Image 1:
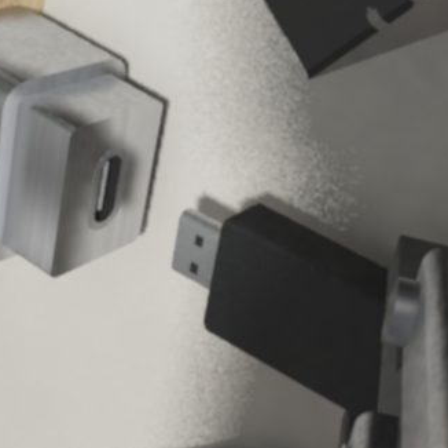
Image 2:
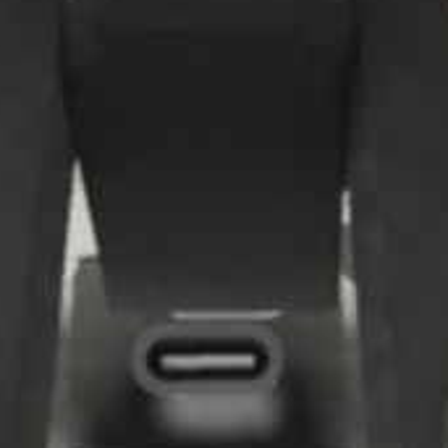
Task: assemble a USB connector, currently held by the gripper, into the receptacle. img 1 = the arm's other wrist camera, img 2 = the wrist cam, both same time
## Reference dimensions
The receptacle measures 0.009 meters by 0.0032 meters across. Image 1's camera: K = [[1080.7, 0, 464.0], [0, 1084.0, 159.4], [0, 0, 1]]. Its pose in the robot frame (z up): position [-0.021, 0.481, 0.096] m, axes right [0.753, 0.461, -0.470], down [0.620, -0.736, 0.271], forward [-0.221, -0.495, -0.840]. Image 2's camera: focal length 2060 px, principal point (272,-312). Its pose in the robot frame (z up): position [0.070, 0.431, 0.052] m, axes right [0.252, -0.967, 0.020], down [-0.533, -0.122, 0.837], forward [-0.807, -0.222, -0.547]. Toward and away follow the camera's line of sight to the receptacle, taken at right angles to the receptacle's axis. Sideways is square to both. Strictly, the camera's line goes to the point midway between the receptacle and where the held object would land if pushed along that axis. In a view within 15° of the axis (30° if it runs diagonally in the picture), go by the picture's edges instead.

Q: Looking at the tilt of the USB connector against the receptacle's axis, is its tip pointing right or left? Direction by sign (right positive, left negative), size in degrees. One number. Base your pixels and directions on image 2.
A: +2
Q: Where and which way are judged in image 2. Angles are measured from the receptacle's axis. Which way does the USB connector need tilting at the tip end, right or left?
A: Left
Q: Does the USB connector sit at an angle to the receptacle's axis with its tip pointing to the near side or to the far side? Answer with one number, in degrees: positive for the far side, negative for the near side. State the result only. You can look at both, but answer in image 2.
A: -2
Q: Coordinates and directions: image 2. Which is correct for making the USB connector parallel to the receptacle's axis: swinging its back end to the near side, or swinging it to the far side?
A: near side
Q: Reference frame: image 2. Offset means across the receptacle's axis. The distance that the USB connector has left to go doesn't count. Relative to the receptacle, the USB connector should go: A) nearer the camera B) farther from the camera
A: A
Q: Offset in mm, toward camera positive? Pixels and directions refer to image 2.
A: -1.0 mm
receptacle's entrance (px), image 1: (107,189)
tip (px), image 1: (180,238)
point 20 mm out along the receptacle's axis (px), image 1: (239,270)
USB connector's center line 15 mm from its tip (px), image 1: (286,296)
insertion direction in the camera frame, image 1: [-0.84, -0.44, 0.33]
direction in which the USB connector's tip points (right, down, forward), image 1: [-0.86, -0.40, 0.31]
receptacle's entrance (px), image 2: (207,359)
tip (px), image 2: (226,301)
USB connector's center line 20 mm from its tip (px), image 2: (218,191)
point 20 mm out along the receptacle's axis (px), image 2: (208,273)
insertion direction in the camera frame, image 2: [-0.03, 0.55, 0.84]
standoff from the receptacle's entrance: 10.8 mm
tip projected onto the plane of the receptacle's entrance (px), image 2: (224,345)
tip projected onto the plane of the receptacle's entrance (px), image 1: (112,196)
